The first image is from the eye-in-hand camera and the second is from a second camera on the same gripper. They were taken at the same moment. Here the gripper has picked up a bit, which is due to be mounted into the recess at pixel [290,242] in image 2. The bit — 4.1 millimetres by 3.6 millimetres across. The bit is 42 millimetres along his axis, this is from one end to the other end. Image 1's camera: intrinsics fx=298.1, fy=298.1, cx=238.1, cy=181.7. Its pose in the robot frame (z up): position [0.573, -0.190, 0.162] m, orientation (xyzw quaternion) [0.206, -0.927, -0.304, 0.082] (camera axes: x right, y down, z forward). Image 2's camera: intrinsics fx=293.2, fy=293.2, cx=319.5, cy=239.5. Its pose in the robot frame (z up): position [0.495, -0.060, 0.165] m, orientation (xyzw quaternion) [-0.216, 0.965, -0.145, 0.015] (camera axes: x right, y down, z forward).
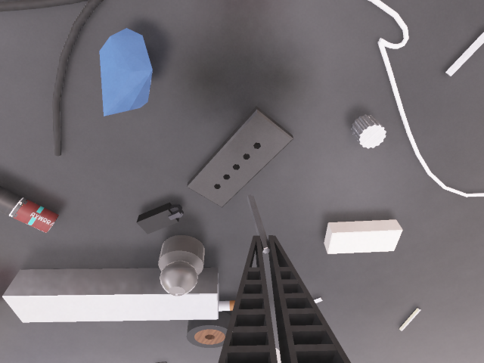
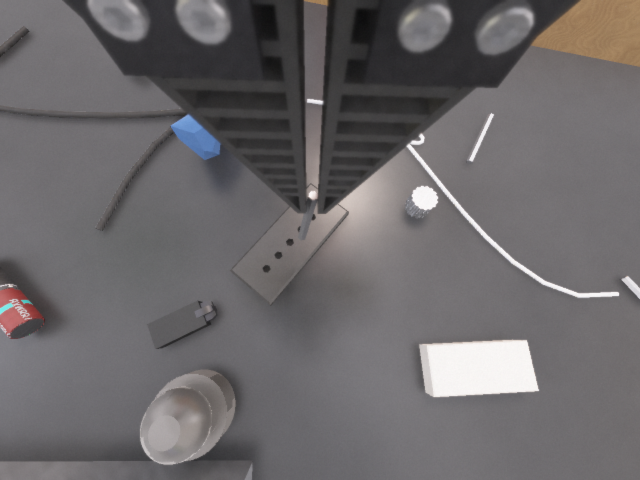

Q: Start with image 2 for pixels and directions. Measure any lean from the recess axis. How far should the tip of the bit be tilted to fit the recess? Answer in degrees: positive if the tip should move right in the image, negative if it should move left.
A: +7°

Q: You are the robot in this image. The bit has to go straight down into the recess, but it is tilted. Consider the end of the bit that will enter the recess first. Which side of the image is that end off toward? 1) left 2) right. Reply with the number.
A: 1

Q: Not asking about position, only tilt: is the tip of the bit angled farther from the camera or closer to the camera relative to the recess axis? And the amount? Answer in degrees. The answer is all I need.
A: 2 deg closer

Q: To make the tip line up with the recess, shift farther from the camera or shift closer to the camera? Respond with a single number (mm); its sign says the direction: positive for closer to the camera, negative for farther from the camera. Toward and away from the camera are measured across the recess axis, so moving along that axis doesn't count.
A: -6
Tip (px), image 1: [250, 196]
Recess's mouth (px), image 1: [236, 167]
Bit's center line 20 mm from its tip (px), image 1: [257, 219]
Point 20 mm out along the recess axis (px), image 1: [237, 186]
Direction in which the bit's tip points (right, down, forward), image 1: [-0.15, -0.55, 0.82]
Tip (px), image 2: [302, 236]
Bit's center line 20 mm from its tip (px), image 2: [306, 220]
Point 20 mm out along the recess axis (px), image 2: [287, 230]
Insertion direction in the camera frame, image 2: [-0.03, 0.29, 0.96]
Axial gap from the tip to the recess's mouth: 24 mm
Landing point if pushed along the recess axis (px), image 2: [303, 249]
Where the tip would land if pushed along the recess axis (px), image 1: [247, 172]

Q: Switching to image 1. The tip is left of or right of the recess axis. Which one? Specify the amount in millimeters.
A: 7 mm right
